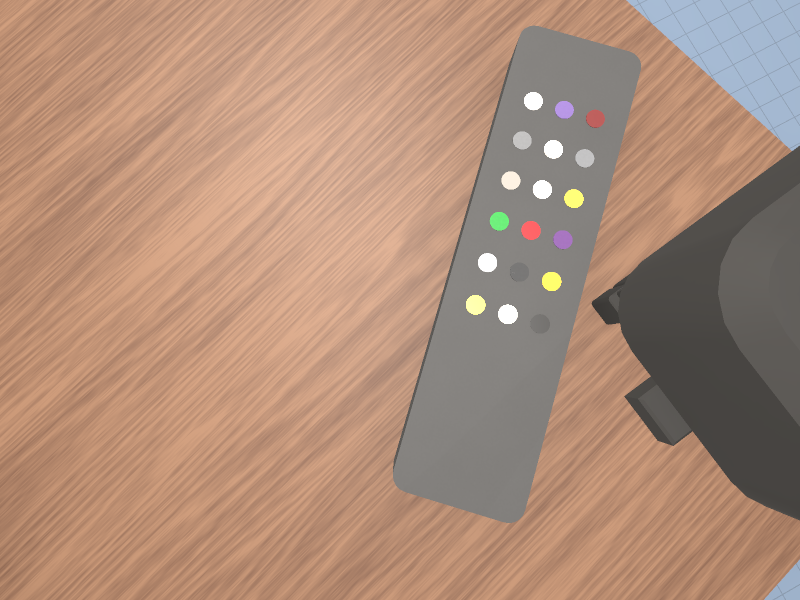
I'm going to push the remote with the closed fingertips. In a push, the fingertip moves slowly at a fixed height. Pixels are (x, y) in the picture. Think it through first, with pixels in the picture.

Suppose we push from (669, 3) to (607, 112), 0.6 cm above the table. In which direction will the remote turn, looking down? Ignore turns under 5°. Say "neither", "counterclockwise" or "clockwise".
Center of mass: (516, 266)
Looking along the push, its line passes 0.2 cm left of the center of mass.
That leaves almost no lever to turn it.
Answer: neither
